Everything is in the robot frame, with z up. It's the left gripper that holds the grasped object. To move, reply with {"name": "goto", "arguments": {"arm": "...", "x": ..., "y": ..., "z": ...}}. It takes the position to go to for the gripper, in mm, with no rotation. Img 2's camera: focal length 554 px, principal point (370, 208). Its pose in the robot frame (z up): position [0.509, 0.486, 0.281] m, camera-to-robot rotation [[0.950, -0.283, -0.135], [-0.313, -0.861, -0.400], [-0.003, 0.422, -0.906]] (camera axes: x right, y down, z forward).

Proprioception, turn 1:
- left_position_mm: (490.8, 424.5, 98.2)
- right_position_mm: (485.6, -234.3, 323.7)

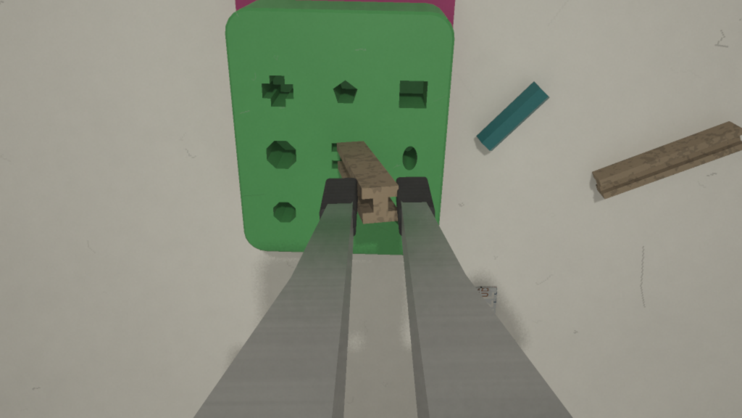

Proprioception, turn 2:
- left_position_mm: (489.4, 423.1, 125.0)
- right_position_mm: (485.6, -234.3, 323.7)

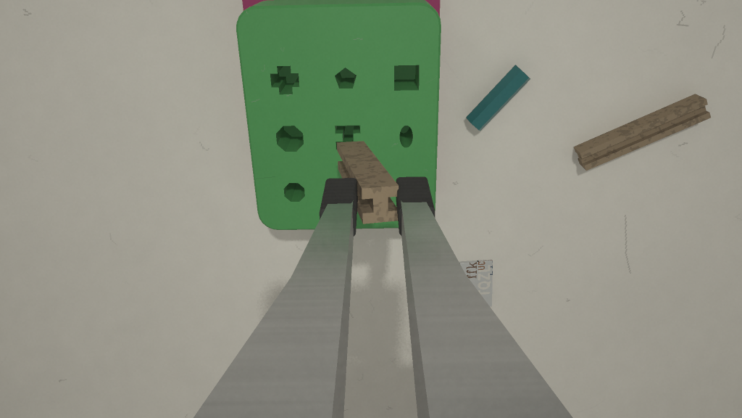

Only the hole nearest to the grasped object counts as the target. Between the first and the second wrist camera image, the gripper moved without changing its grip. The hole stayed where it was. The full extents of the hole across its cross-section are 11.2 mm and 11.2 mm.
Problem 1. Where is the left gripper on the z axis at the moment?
125.0
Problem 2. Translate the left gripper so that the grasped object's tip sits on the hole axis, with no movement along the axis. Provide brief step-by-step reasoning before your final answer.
Now at (489.4, 423.1, 125.0)
Move by (-3.4, -2.4, 0.0)
x: 489.4 - 3.4 = 486.0
y: 423.1 - 2.4 = 420.7
z: 125.0 + 0.0 = 125.0
Answer: {"name": "goto", "arguments": {"arm": "left", "x": 486.0, "y": 420.7, "z": 125.0}}
